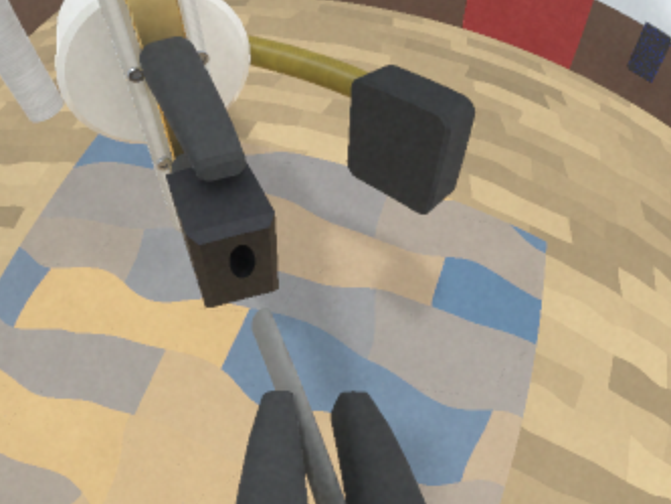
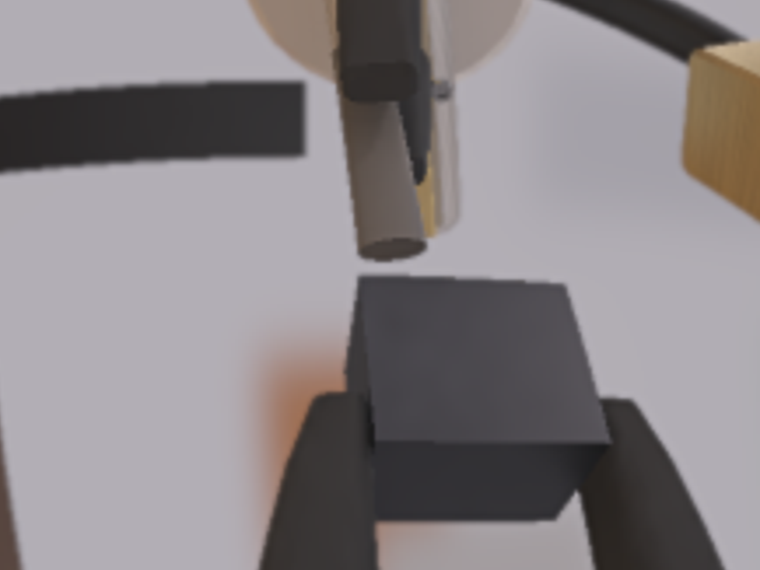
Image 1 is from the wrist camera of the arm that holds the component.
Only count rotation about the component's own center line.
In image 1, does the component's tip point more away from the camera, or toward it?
away
